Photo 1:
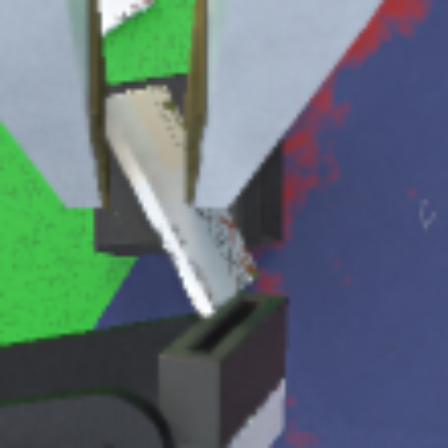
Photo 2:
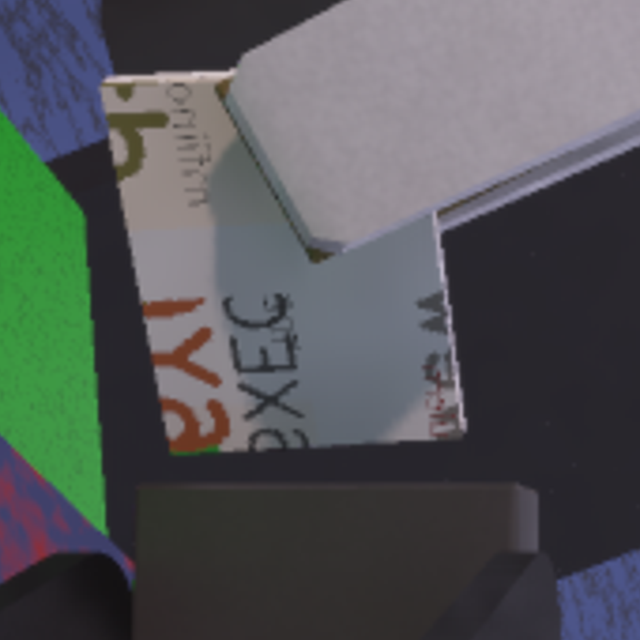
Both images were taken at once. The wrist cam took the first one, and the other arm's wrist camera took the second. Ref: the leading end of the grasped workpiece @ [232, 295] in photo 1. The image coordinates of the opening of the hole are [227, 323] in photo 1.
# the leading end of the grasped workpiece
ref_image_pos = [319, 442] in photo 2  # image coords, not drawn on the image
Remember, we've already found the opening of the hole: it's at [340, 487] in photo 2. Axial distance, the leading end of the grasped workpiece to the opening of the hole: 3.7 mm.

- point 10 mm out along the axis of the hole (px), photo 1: [228, 257]
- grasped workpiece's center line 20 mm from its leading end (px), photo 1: [169, 171]
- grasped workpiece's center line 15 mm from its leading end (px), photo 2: [292, 275]
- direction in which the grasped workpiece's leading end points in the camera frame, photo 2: [0.03, 0.90, 0.44]
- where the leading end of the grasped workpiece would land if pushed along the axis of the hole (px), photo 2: [318, 487]
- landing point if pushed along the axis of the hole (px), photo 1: [232, 319]
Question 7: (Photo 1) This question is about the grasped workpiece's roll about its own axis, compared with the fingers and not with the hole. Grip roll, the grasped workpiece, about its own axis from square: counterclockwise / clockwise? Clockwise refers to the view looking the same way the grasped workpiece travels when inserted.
clockwise
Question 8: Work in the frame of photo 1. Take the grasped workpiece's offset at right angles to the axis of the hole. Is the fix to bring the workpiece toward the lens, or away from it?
Toward the lens, 2 mm.
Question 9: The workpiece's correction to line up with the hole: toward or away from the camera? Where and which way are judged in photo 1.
Toward
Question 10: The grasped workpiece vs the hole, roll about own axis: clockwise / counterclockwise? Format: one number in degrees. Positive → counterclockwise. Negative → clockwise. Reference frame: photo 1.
+4
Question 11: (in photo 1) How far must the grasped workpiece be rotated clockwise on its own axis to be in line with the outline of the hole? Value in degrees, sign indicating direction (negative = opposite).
+4
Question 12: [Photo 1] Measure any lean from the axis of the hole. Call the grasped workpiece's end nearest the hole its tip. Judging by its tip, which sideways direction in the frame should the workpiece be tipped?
Left
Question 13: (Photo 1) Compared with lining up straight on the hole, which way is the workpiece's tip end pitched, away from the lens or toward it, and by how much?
Toward the lens, 13°
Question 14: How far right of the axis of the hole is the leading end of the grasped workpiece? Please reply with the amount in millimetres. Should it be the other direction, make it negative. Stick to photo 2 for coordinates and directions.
-2
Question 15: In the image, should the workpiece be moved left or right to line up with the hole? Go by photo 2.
Right
